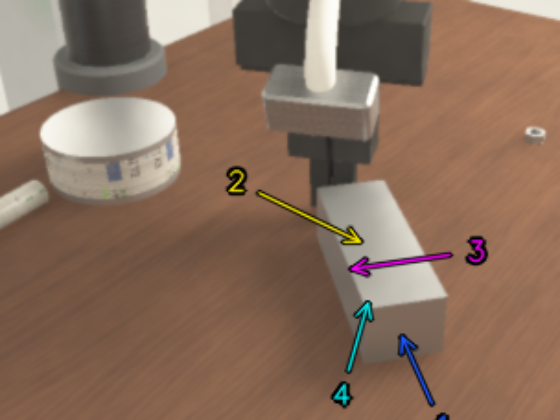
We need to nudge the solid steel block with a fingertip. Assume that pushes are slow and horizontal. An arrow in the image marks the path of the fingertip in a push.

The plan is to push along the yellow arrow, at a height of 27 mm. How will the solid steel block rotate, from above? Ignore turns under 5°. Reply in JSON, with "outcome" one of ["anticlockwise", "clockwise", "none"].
{"outcome": "clockwise"}
